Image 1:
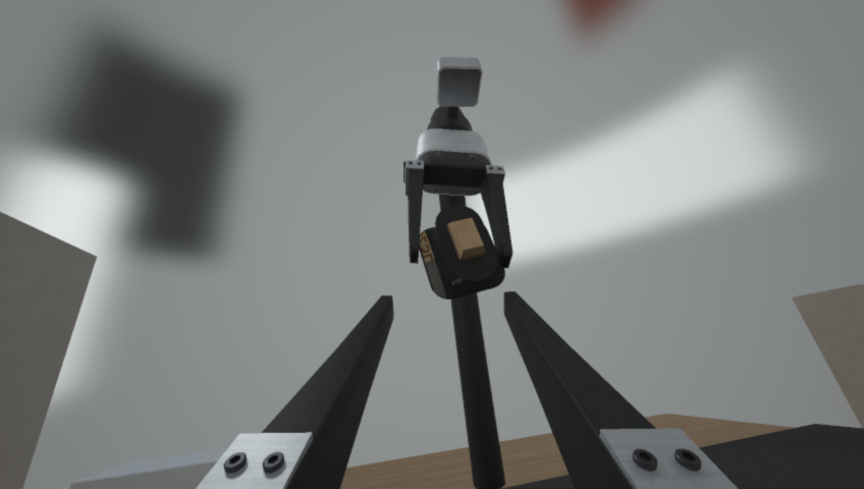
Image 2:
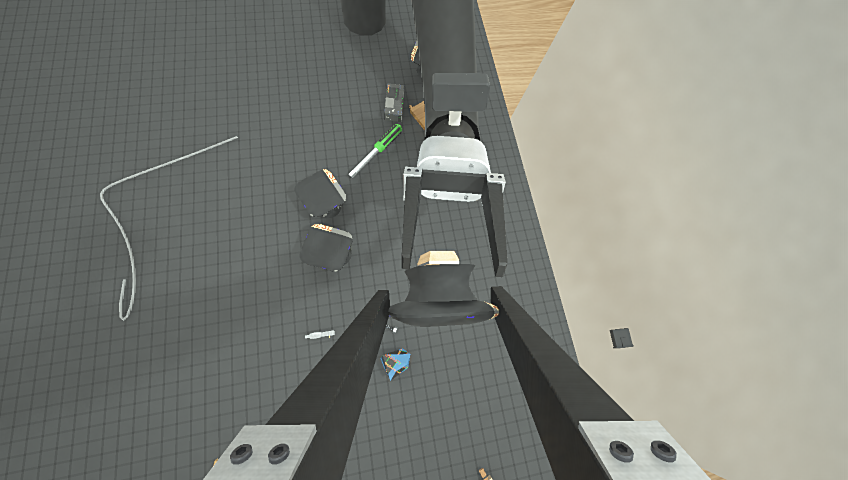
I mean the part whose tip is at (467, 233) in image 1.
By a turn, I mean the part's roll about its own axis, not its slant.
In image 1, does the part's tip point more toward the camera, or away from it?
toward
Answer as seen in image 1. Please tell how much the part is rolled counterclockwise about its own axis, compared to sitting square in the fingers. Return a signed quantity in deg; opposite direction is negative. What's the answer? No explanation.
18
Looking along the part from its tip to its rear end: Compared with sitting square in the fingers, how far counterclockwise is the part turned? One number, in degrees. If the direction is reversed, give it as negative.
18
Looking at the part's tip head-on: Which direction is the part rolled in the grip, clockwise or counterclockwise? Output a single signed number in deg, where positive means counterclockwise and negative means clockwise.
18
